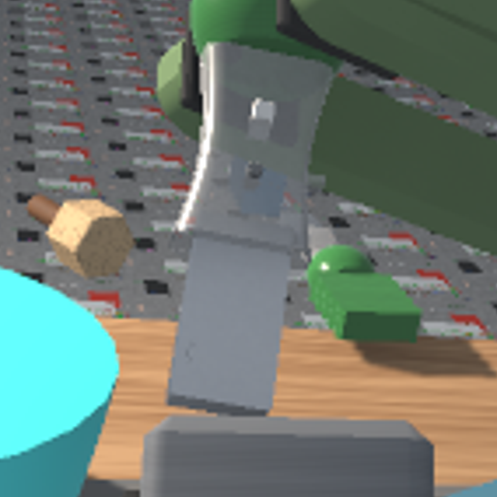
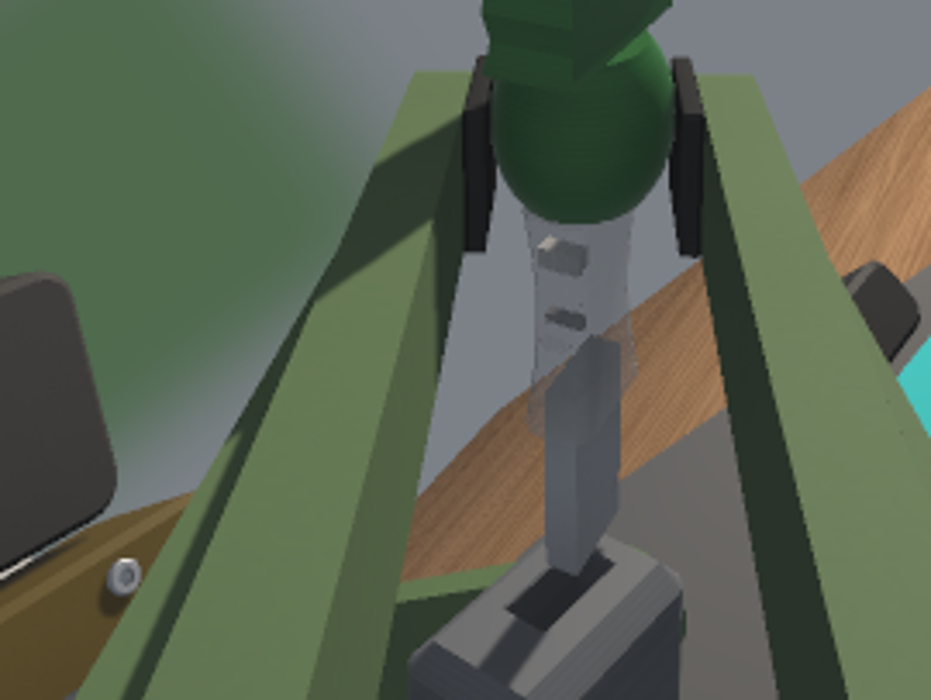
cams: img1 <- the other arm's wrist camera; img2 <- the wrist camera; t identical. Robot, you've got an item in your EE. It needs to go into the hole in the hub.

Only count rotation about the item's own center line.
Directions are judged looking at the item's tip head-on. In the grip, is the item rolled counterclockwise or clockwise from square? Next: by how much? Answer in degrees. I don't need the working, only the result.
26° counterclockwise

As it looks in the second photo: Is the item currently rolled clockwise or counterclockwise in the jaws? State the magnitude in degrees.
26° clockwise

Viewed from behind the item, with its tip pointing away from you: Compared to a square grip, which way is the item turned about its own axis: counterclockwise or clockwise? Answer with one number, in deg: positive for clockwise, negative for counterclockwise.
26

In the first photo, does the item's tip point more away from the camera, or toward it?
Toward

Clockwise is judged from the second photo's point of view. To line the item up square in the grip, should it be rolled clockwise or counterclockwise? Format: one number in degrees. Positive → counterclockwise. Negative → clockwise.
26
